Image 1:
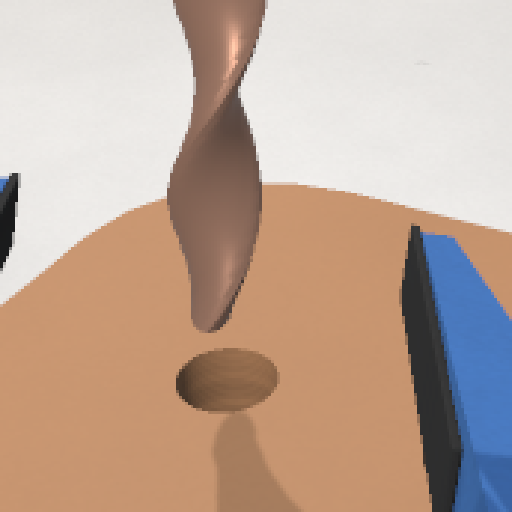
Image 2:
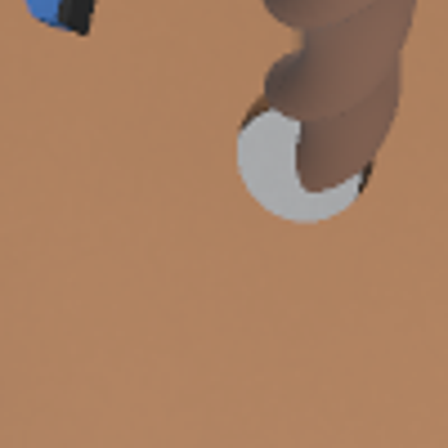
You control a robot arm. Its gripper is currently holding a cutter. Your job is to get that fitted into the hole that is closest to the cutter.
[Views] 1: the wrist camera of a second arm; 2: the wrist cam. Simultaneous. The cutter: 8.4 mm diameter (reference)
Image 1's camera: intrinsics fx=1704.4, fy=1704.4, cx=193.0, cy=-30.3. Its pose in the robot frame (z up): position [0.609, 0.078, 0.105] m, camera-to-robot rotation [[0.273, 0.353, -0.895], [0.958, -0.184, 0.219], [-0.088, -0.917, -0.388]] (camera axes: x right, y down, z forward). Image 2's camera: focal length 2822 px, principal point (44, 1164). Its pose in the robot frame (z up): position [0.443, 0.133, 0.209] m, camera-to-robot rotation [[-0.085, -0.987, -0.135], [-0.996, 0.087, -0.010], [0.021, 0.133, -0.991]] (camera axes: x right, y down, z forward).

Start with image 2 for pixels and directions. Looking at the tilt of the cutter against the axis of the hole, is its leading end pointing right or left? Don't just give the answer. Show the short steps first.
Leading end at (329, 129)
30 mm back along its center line: (338, 7)
If it were straight, that would be at (395, 3)
The difference has a component of 56.9 px left
At about 18.17 px/mm, that's 56.9 / 18.17 = 3.1 mm
Its upper end leans asin(3.1 / 30) = 6° that way, so its leading end points right
Answer: right
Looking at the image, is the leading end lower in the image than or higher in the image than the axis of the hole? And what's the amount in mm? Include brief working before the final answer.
Leading end at (329, 129), hole at (306, 149)
Gap along the axis ≈ 7.7 mm
Pushed straight in, it lands at (315, 155)
Its miss has a component of 6.0 px down in the image
Scale that way ≈ 15.25 px/mm
Offset = 6.0 / 15.25 = 0.4 mm
Answer: lower, 0.4 mm
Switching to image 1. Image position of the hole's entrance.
(226, 379)
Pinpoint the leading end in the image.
(211, 307)
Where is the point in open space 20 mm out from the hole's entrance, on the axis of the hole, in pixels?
(208, 189)
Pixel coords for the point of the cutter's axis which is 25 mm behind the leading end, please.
(217, 52)
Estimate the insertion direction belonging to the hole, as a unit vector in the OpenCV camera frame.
[0.09, 0.92, 0.39]
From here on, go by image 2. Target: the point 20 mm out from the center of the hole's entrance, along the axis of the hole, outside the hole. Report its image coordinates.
(343, 76)
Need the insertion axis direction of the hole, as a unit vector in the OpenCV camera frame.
[-0.02, -0.13, 0.99]
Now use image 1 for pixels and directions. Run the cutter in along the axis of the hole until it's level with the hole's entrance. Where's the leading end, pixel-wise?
(218, 378)
